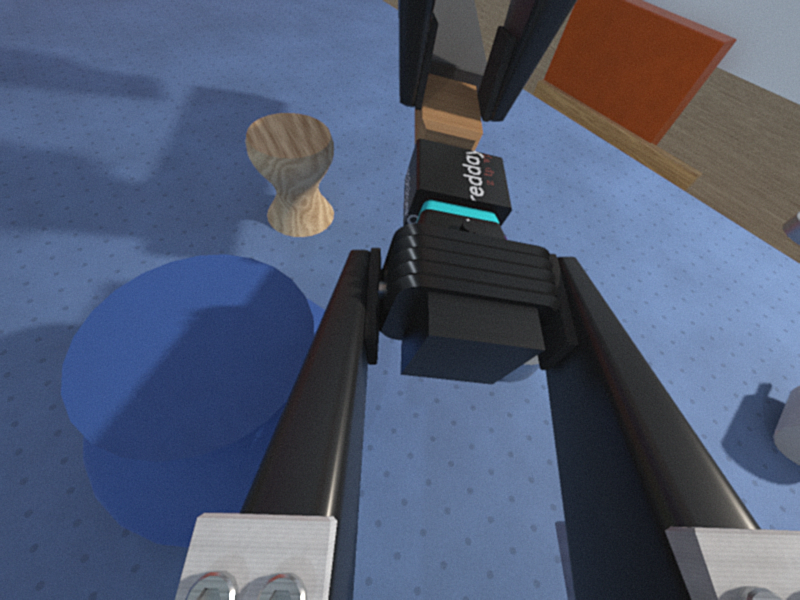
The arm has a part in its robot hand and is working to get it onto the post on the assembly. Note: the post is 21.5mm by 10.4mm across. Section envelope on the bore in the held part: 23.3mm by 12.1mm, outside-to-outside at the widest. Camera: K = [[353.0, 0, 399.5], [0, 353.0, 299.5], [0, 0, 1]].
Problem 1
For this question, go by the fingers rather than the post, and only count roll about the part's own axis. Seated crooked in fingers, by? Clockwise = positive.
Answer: +12.1°
